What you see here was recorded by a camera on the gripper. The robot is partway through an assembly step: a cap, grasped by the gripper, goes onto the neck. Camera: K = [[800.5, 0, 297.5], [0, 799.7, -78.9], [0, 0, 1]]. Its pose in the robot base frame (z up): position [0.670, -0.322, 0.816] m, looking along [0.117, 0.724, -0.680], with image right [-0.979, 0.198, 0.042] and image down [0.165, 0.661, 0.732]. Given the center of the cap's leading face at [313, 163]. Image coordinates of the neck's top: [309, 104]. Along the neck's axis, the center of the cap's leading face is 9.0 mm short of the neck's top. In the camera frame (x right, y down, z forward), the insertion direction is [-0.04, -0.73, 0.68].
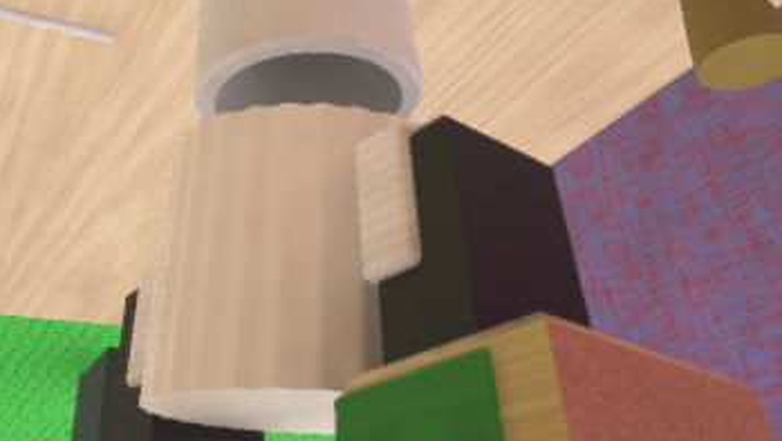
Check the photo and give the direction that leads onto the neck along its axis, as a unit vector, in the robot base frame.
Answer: [0.00, 0.00, -1.00]
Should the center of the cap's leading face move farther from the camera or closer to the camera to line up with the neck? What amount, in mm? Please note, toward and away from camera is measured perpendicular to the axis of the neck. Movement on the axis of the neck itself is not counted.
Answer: 0 mm
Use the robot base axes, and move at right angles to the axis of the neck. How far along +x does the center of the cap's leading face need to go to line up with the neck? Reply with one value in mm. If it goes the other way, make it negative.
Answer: 0
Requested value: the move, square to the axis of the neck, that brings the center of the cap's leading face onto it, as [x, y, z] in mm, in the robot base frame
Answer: [0.1, -0.1, 0.0]
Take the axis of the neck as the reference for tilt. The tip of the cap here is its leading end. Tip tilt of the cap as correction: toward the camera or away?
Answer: As correction, the tip should be tilted 5° away from the camera.
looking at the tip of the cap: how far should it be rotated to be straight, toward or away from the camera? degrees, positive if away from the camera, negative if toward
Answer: +5°
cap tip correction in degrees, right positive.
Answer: -5
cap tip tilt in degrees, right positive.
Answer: 5
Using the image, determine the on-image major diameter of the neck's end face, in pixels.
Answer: 219 px
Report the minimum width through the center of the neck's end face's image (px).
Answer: 113 px
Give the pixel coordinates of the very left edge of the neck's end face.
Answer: [199, 111]
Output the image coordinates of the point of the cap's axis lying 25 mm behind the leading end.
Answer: [308, 371]
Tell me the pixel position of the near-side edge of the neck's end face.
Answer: [305, 42]
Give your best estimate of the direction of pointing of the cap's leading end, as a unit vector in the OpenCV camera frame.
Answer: [0.04, -0.79, 0.62]
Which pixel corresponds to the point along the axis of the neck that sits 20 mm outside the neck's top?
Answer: [317, 244]
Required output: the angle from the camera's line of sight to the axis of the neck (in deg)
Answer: 60 deg
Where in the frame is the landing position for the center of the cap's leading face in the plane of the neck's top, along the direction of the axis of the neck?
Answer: [309, 105]
